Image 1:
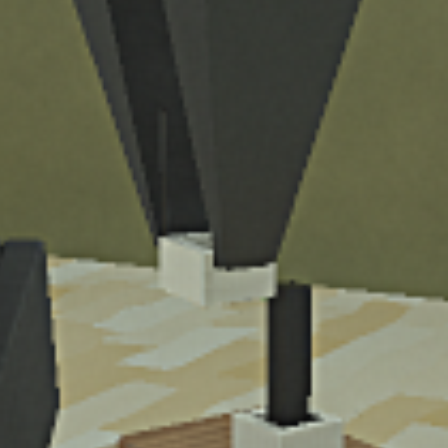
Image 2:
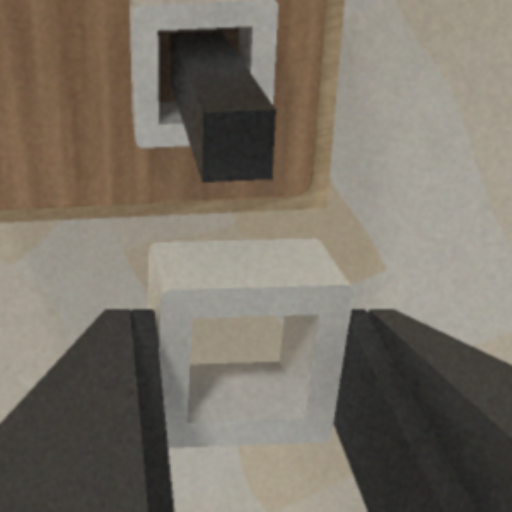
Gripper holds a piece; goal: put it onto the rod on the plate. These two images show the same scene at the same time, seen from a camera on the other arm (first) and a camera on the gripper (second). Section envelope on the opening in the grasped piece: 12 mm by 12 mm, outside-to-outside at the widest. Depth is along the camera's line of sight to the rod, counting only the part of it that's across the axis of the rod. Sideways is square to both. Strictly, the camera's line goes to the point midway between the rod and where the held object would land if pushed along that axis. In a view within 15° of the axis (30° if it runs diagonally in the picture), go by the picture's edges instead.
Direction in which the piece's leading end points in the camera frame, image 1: [-0.03, 0.97, 0.23]
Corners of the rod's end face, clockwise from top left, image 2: (202, 112), (276, 109), (272, 179), (202, 182)

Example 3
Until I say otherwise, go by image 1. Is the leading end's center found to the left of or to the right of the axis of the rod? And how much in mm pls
Left, 15.4 mm
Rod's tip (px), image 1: (288, 285)
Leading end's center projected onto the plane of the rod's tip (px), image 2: (229, 313)
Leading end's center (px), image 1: (217, 292)

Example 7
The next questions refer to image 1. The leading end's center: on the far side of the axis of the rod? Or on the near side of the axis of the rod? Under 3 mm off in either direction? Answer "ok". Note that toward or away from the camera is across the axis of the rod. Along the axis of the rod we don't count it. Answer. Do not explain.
Near side

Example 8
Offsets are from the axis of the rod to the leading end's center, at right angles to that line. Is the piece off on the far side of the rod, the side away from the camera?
No
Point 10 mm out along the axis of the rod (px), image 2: (255, 181)
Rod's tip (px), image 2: (238, 146)
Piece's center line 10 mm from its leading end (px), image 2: (248, 364)
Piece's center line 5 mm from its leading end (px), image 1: (217, 269)

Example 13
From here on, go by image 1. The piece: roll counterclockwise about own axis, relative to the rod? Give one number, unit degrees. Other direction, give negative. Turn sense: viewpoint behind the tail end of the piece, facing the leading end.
-2
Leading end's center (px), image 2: (229, 316)
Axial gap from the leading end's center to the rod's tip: 0.6 mm
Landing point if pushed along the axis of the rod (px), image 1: (217, 295)
